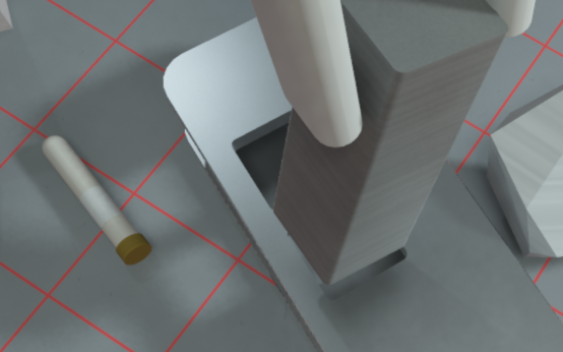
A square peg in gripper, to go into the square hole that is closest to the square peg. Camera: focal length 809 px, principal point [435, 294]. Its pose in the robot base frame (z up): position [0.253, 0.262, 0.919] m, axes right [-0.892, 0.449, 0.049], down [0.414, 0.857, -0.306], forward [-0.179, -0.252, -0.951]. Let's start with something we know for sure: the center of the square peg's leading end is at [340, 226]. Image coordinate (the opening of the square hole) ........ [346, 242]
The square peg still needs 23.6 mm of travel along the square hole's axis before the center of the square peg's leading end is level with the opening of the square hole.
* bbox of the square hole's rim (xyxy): [283, 184, 409, 302]
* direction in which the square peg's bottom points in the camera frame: [-0.27, 0.44, 0.86]
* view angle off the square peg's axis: 32°
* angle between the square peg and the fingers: 19°
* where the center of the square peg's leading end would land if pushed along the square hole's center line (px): [344, 255]
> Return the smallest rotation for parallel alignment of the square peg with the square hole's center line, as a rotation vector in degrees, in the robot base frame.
[-2, 16, 0]
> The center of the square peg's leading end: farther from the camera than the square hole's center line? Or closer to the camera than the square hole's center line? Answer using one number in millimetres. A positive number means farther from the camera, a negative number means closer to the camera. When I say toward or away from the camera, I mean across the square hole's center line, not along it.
-4
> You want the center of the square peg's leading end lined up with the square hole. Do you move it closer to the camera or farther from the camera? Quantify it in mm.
4 mm farther
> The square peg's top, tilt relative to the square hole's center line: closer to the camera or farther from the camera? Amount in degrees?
7° farther
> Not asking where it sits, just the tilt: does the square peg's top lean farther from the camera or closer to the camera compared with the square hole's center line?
farther
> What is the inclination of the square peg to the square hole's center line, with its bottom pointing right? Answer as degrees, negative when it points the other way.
-14
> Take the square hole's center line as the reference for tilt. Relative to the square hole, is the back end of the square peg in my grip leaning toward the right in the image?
Yes
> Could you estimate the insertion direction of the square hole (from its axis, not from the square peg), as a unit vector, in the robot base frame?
[0.00, 0.00, -1.00]
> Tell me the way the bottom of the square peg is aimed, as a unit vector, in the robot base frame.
[0.27, 0.04, -0.96]
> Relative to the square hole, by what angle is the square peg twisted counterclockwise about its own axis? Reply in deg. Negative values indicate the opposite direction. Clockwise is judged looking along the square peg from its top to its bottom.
3
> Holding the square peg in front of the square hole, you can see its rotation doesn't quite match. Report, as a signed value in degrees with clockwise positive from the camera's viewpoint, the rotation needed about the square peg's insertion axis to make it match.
+3 degrees
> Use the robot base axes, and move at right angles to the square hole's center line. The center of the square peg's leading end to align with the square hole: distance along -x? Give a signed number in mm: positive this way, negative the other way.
2
